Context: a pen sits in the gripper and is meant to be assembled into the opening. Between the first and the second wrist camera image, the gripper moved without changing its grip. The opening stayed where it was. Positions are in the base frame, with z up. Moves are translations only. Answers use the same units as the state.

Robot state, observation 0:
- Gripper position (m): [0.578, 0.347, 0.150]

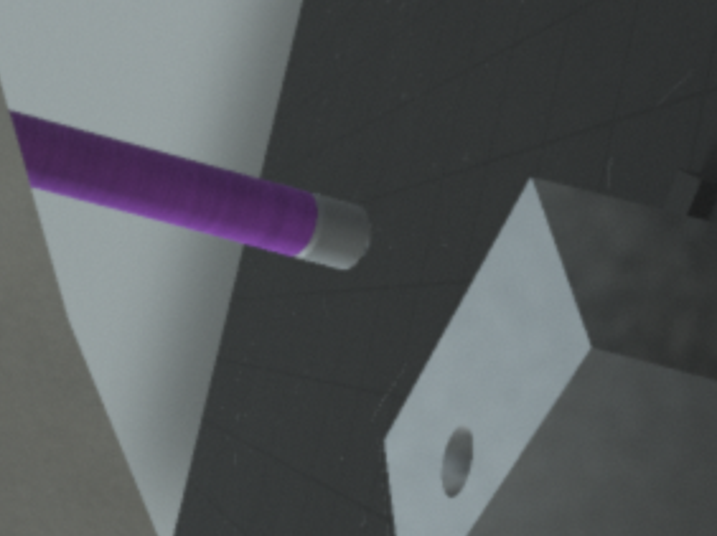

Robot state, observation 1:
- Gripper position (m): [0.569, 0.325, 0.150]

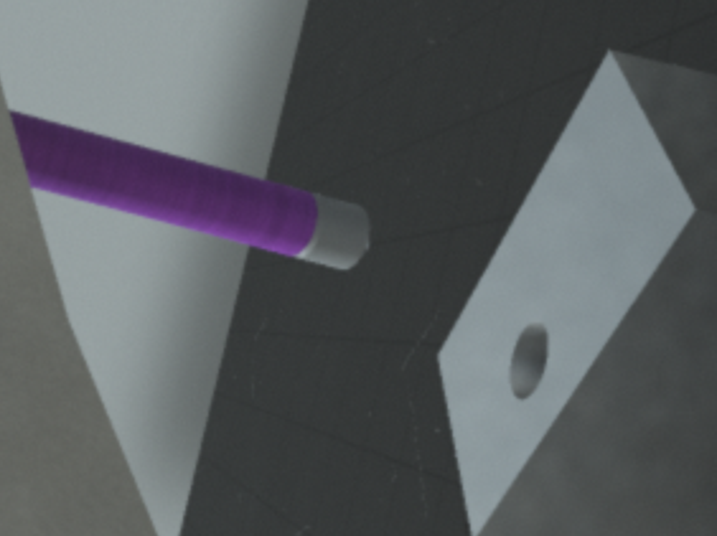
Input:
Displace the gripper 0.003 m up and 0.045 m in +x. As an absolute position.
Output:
[0.614, 0.325, 0.153]

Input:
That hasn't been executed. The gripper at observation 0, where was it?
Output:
[0.578, 0.347, 0.150]

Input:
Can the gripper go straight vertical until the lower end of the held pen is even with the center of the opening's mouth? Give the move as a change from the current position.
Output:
[0.000, 0.000, -0.026]
